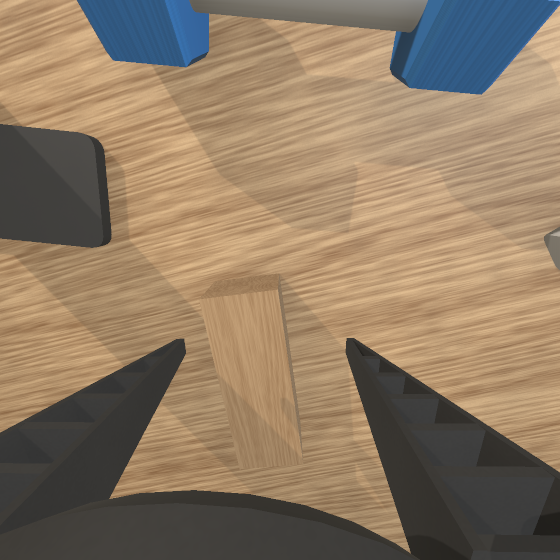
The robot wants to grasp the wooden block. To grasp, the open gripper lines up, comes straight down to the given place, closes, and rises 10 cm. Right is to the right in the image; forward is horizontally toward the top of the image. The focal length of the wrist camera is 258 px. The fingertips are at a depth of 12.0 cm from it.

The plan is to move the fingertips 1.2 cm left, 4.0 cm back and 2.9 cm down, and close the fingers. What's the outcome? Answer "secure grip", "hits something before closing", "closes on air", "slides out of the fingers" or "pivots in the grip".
closes on air

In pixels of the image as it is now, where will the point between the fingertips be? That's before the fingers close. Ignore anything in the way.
(250, 377)

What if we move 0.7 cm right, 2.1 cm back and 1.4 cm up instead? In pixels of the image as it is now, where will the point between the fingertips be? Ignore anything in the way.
(279, 405)

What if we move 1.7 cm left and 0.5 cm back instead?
(229, 354)

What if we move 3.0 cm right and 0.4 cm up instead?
(332, 351)

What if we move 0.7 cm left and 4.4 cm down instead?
(258, 308)
